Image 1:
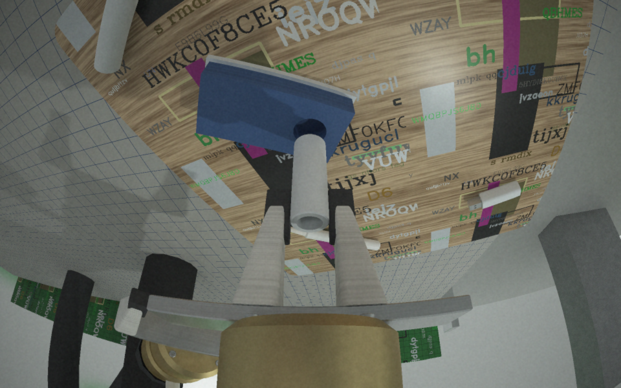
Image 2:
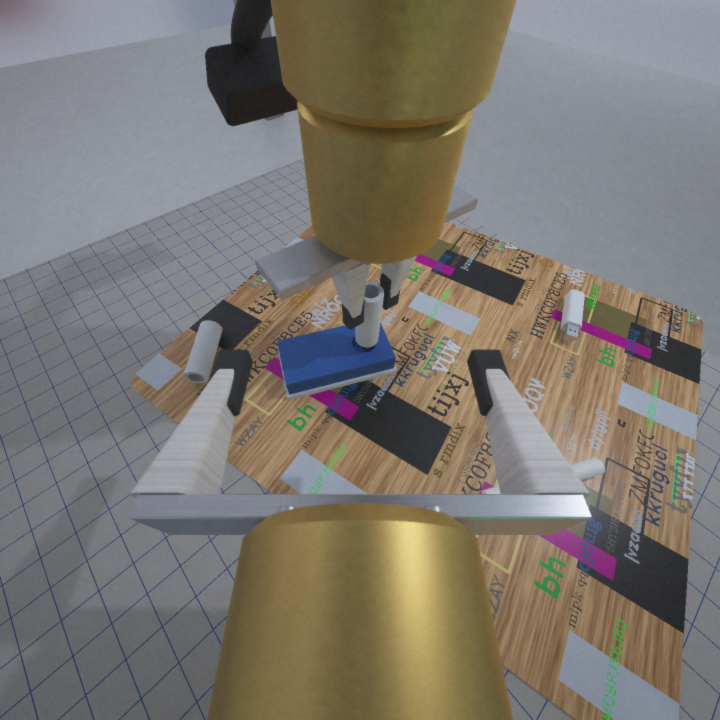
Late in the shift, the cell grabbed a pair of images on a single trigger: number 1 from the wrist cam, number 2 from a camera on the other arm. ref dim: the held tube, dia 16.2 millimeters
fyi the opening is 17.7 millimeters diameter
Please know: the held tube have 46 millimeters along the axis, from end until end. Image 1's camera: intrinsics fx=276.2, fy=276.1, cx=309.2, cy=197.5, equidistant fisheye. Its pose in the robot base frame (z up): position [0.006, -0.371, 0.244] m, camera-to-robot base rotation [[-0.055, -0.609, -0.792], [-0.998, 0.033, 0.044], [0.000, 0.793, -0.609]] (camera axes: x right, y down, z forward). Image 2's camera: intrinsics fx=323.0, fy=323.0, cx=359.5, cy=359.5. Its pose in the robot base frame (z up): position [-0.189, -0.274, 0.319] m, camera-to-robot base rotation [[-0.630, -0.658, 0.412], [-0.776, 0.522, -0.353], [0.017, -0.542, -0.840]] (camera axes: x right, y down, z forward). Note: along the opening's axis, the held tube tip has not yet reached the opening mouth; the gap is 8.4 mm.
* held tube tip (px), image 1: (309, 146)
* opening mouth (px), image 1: (309, 132)
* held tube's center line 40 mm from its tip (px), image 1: (309, 211)
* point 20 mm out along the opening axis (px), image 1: (309, 158)
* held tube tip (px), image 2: (366, 337)
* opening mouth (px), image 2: (364, 342)
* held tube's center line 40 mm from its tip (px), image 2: (369, 298)
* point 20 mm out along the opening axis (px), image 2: (365, 325)
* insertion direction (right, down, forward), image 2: [-0.02, 0.54, 0.84]
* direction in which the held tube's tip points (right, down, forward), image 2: [-0.03, 0.53, 0.85]
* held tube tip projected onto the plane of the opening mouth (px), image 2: (366, 344)
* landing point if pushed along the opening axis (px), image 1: (309, 135)

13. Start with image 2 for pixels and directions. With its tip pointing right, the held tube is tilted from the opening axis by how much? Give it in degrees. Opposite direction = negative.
-1

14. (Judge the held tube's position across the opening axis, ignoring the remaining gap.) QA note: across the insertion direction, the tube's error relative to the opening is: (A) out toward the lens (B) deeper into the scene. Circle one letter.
A

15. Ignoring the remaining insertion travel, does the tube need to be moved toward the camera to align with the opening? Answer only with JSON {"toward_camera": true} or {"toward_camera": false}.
{"toward_camera": false}
